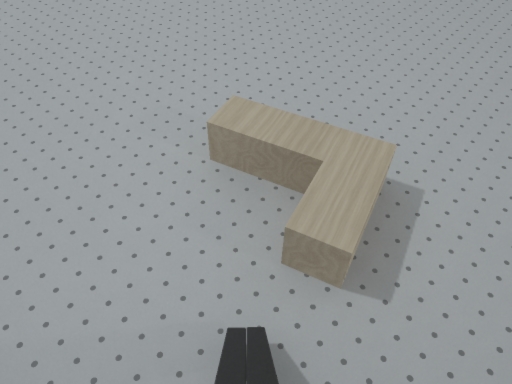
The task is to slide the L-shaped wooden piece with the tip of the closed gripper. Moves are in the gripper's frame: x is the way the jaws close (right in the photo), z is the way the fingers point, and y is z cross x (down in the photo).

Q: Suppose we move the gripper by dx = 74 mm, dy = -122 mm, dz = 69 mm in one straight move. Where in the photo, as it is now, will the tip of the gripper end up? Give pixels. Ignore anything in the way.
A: [382, 63]

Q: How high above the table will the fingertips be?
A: 40 mm

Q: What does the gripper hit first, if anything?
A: The L-shaped wooden piece
